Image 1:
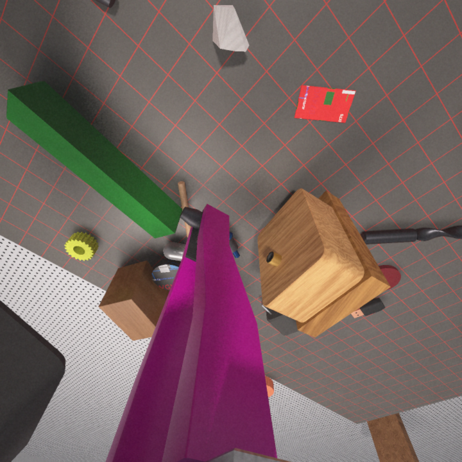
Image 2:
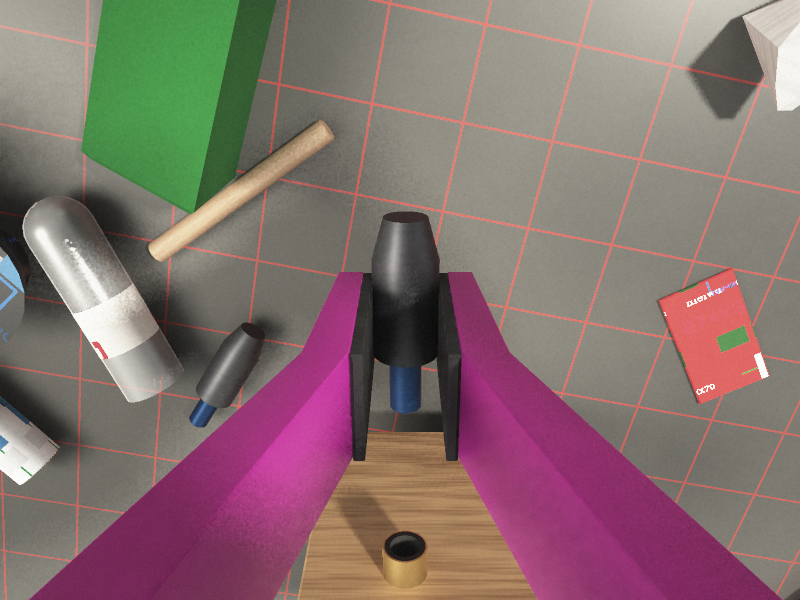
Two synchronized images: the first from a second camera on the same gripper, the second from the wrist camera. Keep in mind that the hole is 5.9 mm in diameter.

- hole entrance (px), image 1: [270, 256]
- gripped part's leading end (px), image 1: [231, 237]
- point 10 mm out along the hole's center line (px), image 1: [257, 250]
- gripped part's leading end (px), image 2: [405, 408]
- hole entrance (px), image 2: [405, 546]
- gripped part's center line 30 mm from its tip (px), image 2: [405, 245]
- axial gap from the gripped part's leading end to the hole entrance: 30.6 mm
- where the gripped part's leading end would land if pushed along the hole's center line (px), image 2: [405, 546]
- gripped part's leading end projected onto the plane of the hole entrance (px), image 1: [270, 256]
